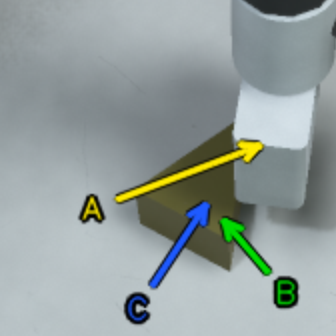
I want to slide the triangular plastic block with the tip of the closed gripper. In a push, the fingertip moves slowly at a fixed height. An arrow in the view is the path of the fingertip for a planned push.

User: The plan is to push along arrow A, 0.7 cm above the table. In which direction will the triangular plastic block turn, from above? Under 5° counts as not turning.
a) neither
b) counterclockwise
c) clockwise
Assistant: c

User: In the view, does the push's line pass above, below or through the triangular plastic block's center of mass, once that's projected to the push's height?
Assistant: Above it

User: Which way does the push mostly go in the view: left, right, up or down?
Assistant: right

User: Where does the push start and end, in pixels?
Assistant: From (118, 199) to (258, 146)
